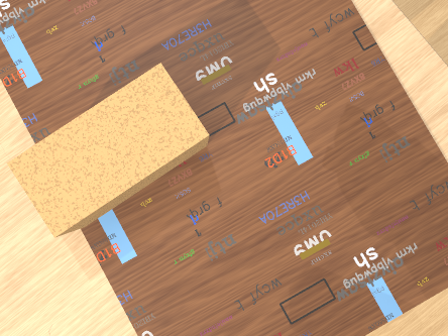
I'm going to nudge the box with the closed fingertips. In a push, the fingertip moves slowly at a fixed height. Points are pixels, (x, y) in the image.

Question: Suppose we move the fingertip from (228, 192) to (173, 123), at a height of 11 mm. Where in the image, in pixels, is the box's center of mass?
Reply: (118, 153)

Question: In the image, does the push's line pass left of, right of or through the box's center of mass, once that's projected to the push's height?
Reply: Right of it

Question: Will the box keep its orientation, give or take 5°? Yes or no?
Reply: No
